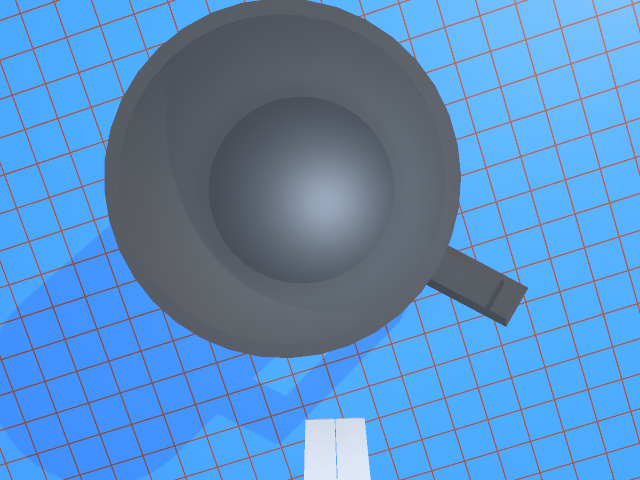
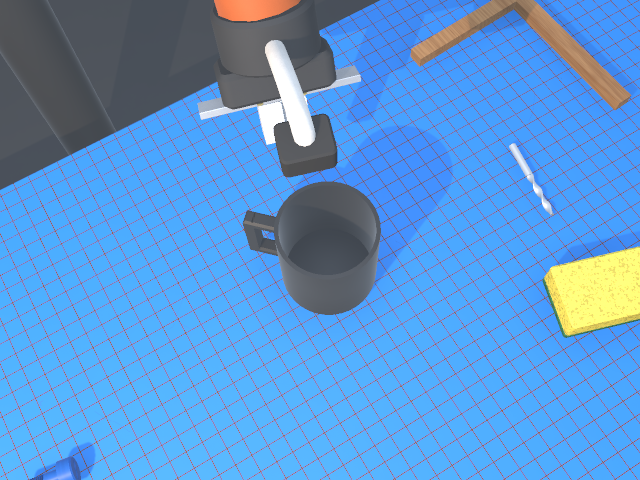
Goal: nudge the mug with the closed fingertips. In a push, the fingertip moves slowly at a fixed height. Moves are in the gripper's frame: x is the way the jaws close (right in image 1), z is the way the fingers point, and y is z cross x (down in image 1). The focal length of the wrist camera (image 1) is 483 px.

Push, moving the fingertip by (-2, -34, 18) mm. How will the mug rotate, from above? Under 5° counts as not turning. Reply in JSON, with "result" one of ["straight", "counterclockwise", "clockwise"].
{"result": "straight"}
